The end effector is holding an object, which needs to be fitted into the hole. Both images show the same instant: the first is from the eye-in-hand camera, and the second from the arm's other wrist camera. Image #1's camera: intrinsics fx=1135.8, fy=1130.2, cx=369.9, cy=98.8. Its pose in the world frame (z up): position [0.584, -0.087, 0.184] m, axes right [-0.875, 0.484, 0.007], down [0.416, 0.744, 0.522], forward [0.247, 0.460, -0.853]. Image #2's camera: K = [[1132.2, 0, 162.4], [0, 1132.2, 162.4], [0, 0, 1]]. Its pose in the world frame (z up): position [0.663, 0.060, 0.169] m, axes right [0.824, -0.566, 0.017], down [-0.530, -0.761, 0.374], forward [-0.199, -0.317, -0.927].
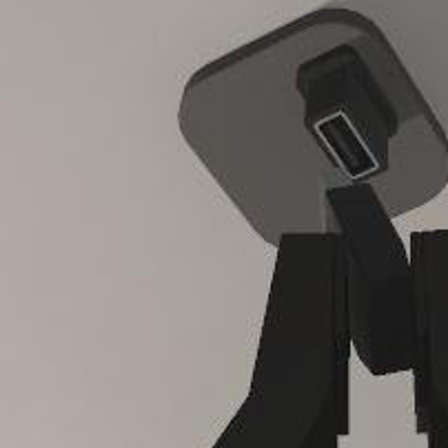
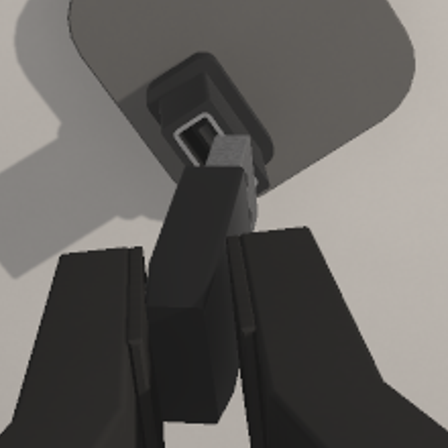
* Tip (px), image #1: (333, 200)
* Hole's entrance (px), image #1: (346, 146)
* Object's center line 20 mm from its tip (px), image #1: (362, 262)
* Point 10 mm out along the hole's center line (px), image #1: (346, 180)
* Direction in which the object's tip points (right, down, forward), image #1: [-0.24, -0.38, 0.89]
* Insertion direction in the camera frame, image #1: [-0.01, -0.52, 0.85]
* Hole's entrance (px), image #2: (216, 159)
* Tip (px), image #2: (236, 175)
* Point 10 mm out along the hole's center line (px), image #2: (220, 187)
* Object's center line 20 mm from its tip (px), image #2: (210, 267)
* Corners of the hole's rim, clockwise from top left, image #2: (177, 134), (205, 115), (254, 183), (226, 200)
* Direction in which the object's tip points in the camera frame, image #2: [0.21, -0.52, 0.83]
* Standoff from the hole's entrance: 12.2 mm
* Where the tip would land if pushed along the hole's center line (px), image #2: (230, 141)
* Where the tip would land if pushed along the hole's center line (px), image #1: (334, 158)
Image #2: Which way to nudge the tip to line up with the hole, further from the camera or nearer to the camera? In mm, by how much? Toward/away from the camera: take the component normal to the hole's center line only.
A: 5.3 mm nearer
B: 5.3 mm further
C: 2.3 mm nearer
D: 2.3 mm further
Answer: D
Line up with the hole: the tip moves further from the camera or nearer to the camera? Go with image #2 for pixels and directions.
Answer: Further
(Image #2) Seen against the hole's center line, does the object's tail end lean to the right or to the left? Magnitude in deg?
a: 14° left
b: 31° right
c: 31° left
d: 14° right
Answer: a
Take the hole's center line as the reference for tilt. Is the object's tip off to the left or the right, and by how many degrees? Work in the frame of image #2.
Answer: The right, 14°
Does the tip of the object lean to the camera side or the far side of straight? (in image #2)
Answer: It leans to the camera side, by 7°.
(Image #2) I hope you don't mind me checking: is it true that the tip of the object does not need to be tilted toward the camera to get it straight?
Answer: Yes
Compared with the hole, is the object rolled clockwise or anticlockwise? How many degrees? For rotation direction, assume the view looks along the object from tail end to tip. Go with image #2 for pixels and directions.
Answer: Clockwise, 28°
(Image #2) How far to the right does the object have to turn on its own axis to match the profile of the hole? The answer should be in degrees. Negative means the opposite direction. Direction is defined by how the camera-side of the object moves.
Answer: -28
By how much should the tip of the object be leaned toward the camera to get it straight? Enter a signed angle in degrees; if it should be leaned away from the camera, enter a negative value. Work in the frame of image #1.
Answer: 9°
